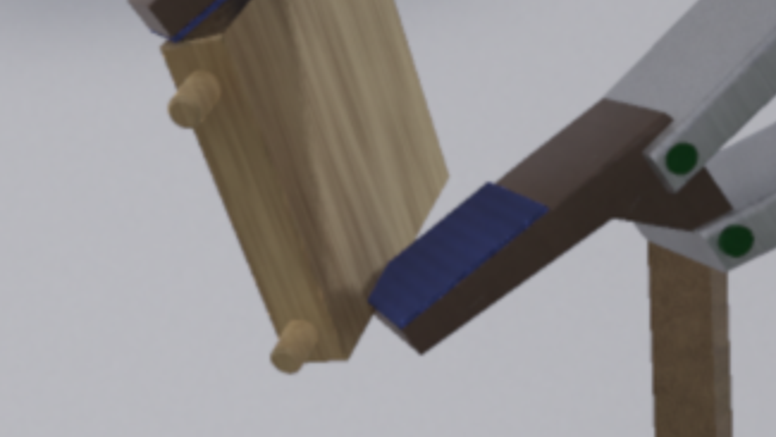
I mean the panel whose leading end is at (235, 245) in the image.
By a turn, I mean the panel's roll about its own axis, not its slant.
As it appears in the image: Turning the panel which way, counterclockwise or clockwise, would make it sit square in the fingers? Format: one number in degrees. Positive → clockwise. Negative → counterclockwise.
-18.9

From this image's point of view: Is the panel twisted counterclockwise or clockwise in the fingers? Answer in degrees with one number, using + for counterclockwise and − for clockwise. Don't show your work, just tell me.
-18.9

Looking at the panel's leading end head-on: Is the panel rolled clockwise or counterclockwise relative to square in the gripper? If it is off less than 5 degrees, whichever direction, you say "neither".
Clockwise

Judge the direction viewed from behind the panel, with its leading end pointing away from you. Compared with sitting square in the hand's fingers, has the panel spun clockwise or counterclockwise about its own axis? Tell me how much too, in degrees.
Counterclockwise, 18.9 degrees
